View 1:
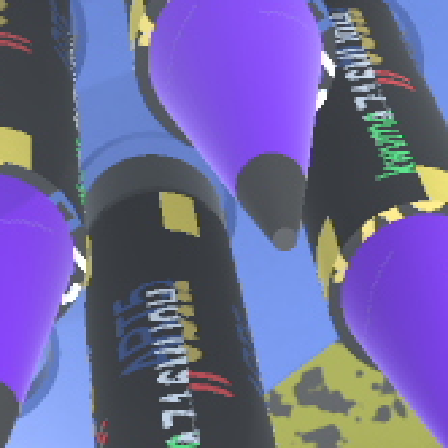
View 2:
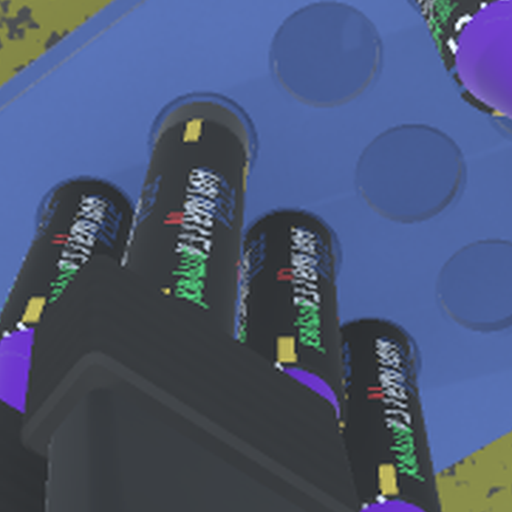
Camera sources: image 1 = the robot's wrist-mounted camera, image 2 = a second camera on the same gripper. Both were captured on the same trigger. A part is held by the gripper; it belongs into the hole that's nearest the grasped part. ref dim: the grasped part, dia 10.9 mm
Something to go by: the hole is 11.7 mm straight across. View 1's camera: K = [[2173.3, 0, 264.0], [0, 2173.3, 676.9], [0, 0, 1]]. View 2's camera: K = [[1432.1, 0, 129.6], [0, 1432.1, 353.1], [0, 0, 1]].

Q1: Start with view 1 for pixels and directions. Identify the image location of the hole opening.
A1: (150, 215)
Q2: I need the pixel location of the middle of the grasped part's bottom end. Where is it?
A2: (150, 219)
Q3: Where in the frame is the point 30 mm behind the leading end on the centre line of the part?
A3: (176, 391)
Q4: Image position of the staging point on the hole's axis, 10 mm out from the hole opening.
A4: (157, 267)
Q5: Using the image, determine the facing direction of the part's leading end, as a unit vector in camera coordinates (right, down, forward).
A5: [-0.10, -0.54, 0.84]
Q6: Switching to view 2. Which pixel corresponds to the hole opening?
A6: (202, 145)
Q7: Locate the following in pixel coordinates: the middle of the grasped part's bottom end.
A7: (202, 144)
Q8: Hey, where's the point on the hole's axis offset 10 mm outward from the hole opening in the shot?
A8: (198, 172)
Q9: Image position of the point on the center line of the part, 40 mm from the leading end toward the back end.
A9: (179, 273)
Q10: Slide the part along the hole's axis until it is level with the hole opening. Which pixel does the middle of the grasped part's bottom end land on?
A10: (202, 143)
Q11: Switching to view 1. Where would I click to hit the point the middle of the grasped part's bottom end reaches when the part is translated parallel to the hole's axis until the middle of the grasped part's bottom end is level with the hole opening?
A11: (150, 219)
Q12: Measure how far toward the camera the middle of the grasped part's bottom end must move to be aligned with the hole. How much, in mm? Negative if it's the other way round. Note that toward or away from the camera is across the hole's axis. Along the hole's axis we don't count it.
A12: 0.3
